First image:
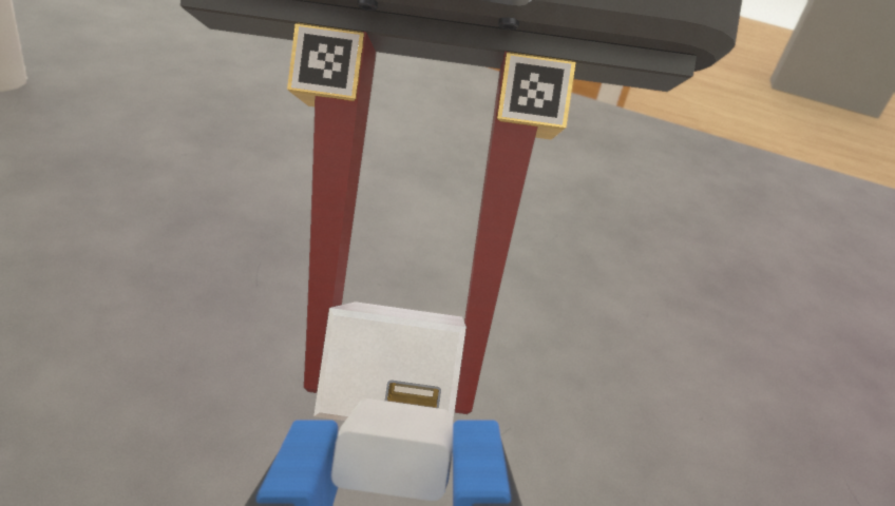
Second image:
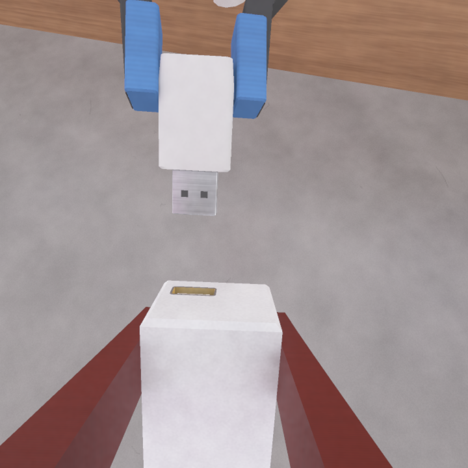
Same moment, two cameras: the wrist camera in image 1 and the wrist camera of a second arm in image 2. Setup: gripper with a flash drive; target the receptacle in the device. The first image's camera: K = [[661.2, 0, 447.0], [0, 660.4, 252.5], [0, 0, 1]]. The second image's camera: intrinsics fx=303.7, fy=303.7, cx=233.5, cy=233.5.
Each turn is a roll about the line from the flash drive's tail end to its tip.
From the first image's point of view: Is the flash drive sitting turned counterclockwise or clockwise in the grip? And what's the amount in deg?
clockwise, 8°
